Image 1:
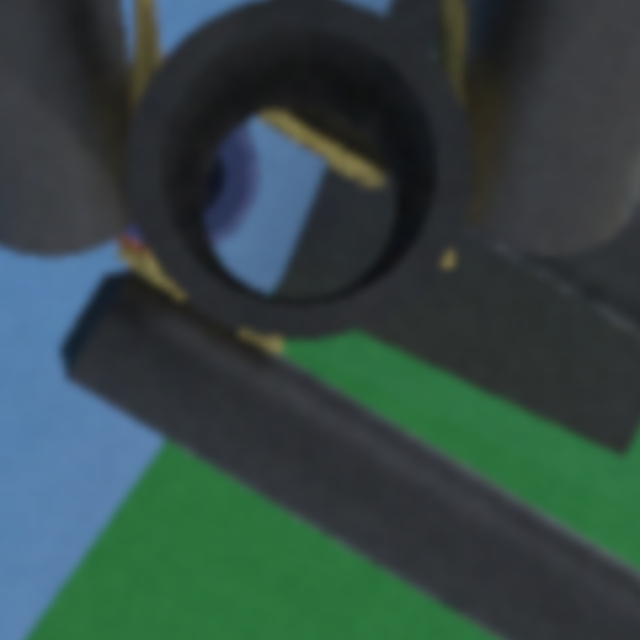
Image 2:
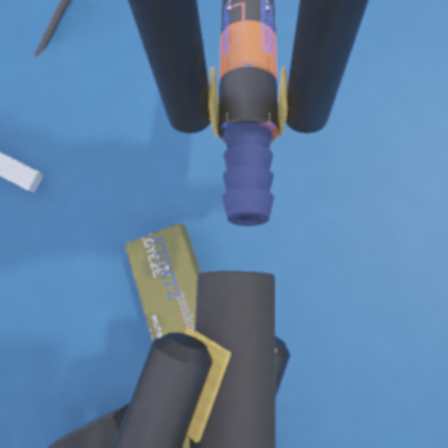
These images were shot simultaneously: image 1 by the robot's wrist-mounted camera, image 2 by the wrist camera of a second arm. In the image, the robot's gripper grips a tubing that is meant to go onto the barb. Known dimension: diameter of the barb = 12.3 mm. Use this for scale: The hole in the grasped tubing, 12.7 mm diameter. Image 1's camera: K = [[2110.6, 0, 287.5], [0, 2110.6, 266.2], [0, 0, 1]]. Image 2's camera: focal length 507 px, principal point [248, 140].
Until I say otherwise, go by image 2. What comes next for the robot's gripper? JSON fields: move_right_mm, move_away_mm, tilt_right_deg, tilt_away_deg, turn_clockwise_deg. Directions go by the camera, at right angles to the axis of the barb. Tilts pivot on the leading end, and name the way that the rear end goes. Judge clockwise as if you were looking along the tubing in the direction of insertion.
{"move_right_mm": 2.6, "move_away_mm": 6.3, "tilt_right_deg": 1, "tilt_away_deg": -9, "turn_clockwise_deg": 0}

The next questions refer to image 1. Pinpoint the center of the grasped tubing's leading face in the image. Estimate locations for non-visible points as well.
[299, 202]

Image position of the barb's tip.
[183, 176]

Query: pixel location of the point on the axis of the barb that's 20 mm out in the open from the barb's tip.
[206, 189]

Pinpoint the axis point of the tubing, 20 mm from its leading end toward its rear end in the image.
[299, 189]

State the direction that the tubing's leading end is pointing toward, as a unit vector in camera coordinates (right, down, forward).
[0.01, 0.01, 1.00]

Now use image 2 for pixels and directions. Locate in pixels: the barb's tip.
[248, 219]

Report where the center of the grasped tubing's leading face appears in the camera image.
[236, 274]

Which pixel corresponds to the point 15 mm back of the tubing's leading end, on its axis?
[234, 353]

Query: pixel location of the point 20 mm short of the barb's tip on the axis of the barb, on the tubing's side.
[248, 310]

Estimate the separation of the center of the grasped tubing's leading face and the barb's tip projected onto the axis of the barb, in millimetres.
14.1 mm

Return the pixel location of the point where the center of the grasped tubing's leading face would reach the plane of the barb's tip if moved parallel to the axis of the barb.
[236, 209]

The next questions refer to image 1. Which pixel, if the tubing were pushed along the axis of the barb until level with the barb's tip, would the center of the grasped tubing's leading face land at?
[275, 192]

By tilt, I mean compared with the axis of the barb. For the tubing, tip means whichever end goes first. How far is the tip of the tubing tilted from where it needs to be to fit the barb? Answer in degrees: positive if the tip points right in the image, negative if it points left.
+7°
